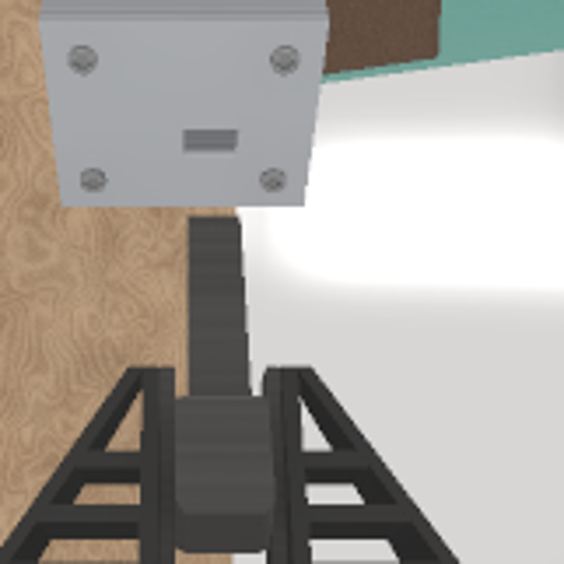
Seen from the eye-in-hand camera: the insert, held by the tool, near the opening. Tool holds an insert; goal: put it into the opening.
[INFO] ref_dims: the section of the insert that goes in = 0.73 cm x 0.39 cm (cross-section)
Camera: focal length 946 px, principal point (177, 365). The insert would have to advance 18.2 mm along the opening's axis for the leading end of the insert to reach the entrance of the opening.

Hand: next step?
It's lined up and straight, so slide it straight in.
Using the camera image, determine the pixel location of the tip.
(213, 225)
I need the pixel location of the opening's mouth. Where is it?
(210, 143)
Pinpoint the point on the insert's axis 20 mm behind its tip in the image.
(216, 334)
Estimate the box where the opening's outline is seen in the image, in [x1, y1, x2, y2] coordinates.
[184, 131, 236, 154]
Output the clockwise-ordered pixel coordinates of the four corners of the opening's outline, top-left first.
(184, 131), (236, 131), (235, 154), (184, 154)
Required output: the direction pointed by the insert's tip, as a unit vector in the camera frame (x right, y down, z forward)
[0.00, -0.77, 0.64]
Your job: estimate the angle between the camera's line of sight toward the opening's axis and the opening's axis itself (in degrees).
37
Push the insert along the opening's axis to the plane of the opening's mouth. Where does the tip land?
(210, 143)
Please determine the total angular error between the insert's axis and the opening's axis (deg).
0
